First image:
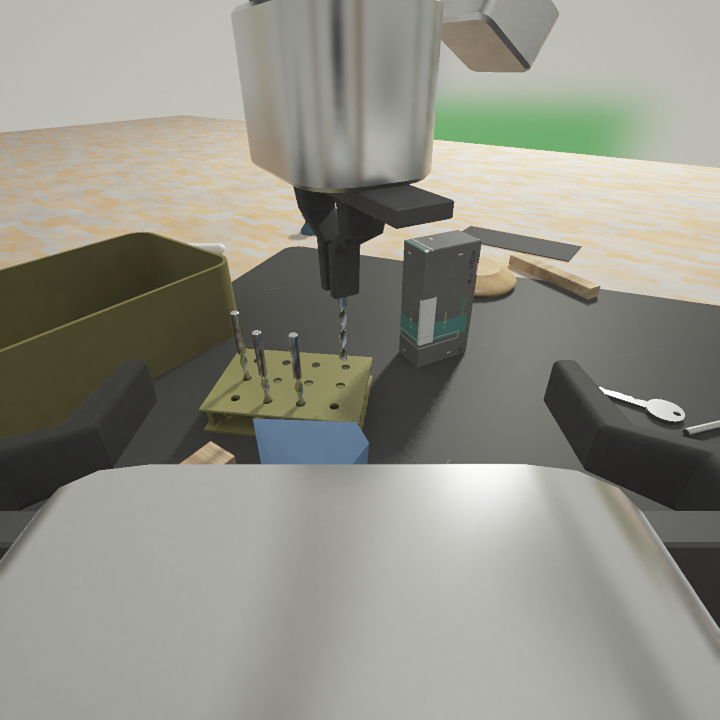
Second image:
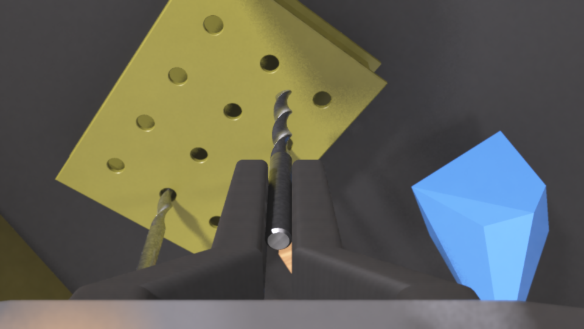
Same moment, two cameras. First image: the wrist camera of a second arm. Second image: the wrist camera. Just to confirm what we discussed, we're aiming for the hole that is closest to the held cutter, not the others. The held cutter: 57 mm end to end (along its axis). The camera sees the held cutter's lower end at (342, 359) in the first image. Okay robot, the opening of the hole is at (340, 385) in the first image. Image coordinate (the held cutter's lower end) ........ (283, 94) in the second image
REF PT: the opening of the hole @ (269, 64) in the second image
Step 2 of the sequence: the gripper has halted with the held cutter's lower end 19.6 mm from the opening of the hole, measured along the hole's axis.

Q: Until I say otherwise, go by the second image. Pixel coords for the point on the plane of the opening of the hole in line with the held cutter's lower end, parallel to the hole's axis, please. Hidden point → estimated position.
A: (284, 62)
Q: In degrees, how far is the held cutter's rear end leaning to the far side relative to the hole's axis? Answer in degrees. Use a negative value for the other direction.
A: -1
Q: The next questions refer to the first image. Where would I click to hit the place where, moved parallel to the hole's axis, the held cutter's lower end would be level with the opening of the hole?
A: (344, 389)
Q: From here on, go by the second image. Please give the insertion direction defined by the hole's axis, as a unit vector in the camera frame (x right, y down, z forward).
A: [0.00, -0.53, 0.85]
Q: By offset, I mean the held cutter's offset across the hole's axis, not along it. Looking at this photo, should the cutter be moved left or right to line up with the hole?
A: It should be moved left.
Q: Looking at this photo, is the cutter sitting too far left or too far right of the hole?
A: It's sitting too far right.
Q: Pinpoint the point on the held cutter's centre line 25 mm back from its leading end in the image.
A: (281, 145)
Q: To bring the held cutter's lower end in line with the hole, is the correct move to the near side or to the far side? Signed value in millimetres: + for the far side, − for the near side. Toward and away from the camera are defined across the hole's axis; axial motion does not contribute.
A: 0.6
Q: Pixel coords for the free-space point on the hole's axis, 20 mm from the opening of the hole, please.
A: (267, 96)
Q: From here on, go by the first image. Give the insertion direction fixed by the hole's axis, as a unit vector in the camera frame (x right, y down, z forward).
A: [0.01, 0.83, 0.56]
